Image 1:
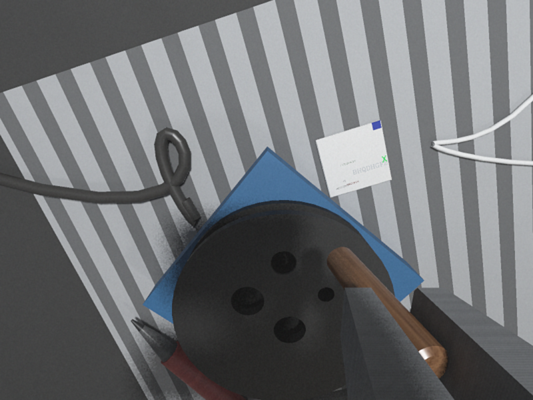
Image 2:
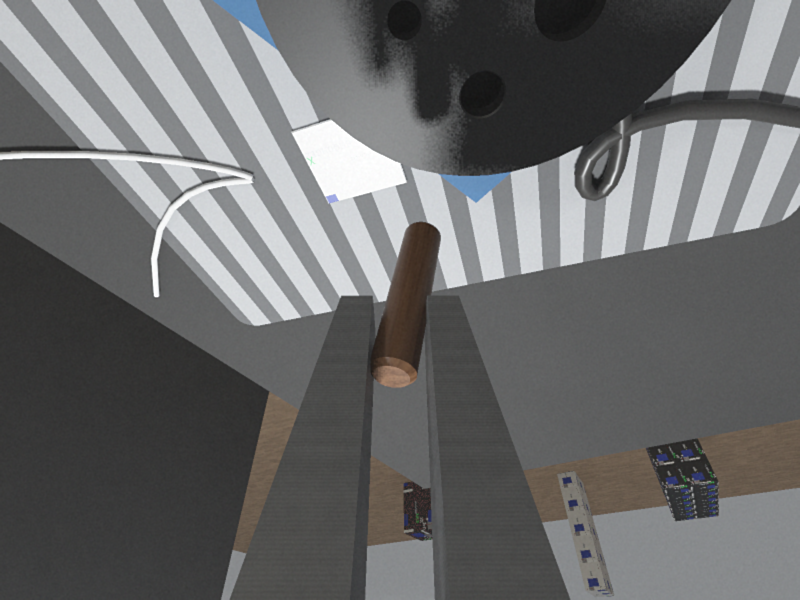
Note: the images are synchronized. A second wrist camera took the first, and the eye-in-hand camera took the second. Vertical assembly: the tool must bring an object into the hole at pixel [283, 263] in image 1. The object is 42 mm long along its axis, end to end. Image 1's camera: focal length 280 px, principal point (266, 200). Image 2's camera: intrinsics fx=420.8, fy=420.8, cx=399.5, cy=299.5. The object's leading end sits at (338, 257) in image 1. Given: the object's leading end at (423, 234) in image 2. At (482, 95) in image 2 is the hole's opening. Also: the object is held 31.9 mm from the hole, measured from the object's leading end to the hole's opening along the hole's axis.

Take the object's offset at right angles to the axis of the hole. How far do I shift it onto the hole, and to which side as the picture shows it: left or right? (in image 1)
20.7 mm to the left

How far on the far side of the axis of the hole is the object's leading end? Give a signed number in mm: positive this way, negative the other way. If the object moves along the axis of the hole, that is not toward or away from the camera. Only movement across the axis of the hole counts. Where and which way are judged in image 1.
-15.0

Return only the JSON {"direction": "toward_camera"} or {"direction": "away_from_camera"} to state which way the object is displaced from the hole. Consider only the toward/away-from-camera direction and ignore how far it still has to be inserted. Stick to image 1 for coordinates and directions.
{"direction": "toward_camera"}

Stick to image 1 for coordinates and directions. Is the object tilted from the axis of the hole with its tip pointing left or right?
Left

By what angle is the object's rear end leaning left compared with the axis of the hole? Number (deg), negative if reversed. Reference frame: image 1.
-9

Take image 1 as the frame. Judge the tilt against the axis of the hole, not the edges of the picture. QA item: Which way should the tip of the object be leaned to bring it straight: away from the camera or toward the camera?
The tip should be leaned 4° away from the camera.

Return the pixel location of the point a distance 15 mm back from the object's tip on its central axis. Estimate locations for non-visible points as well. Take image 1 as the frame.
(361, 285)

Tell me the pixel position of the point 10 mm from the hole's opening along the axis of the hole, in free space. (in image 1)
(284, 275)

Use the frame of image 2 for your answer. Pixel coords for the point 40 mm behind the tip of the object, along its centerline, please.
(393, 369)

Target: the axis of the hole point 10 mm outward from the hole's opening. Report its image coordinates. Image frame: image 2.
(487, 112)

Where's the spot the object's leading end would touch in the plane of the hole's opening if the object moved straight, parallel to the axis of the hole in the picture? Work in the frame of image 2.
(419, 165)

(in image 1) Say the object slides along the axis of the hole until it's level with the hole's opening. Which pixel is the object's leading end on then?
(320, 221)

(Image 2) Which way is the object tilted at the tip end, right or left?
Right

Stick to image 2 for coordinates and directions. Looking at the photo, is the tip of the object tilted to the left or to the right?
To the right.

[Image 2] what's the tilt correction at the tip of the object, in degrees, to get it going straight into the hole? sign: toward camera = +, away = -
+4°

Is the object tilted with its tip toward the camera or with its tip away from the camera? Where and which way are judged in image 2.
It's tilted 4° with its tip away from the camera.
